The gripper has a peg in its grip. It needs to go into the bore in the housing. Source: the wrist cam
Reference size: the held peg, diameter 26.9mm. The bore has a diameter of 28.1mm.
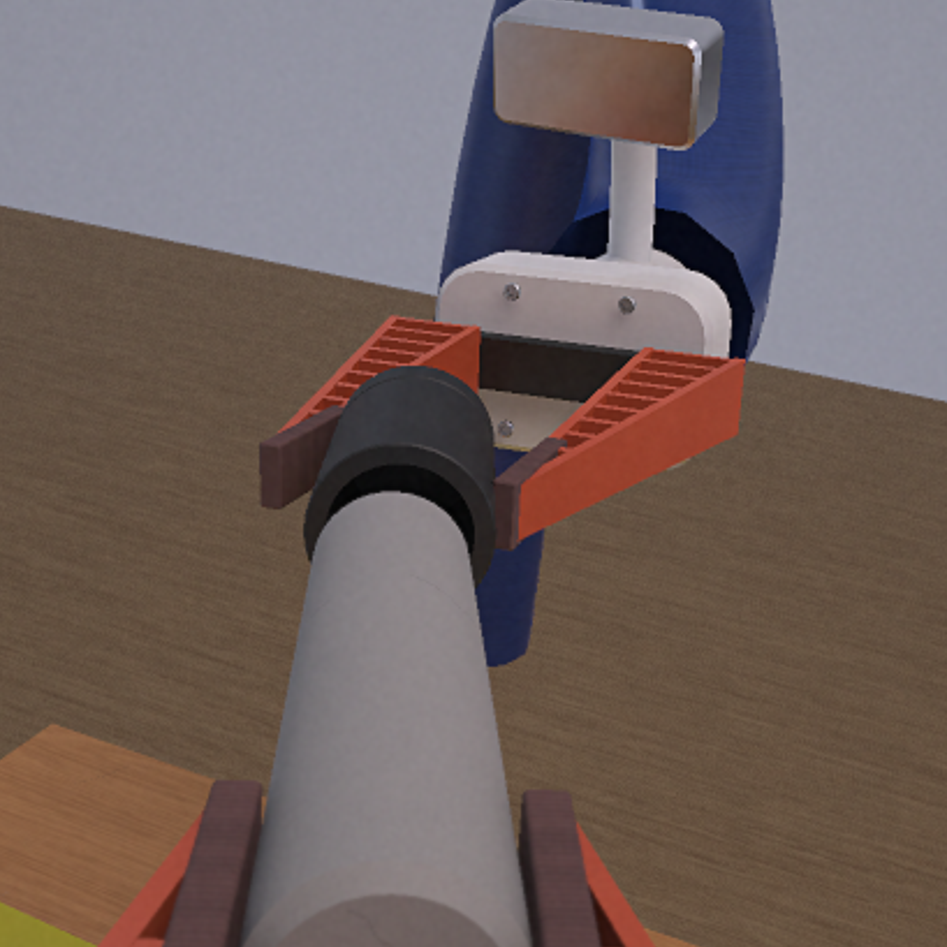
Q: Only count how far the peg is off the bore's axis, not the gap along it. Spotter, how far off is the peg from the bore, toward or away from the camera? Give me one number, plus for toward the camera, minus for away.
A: +2.4 mm

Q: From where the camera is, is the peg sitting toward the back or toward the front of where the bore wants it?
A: front

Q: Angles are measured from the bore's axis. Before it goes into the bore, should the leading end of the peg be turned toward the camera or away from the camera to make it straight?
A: toward

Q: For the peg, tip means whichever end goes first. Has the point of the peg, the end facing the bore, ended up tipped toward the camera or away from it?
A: Away from it

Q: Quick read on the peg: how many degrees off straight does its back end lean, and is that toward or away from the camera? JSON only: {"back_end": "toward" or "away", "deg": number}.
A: {"back_end": "toward", "deg": 4.2}

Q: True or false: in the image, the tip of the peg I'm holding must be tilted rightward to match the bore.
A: True

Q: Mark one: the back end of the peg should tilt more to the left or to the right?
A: left

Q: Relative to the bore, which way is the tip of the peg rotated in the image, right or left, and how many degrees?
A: Left, 3.0 degrees
